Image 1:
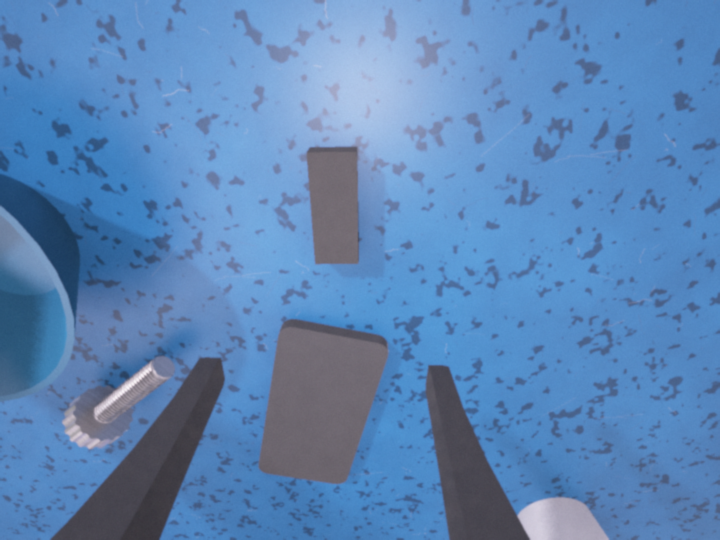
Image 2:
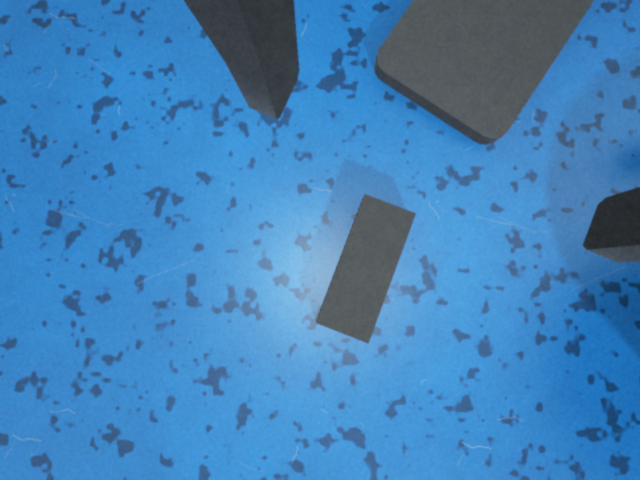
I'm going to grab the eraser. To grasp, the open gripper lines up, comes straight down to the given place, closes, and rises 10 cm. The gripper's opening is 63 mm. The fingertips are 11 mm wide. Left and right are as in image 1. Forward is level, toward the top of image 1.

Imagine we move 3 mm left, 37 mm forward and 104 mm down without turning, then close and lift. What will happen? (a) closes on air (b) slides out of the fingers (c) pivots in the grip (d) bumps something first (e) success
e

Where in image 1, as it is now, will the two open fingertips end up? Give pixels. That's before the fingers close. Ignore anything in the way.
[272, 167] and [398, 172]

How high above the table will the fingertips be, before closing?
5 mm

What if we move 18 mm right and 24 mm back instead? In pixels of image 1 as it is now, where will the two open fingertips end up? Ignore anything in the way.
[288, 422] and [474, 429]

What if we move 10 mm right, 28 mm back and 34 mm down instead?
[283, 362] and [433, 367]

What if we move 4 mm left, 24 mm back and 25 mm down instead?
[243, 368] and [402, 374]

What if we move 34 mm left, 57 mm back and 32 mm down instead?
[192, 413] and [331, 418]

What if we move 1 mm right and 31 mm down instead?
[252, 312] and [418, 317]

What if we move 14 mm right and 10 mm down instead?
[275, 347] and [465, 353]

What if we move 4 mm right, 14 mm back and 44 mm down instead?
[272, 321] and [419, 326]
